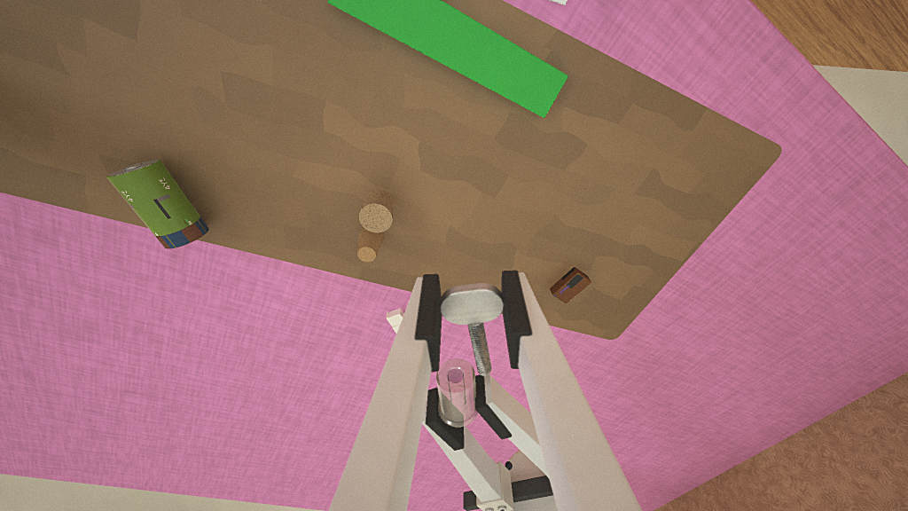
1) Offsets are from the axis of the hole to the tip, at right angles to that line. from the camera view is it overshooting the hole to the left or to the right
to the right
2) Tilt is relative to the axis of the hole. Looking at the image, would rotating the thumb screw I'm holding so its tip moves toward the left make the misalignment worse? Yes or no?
No
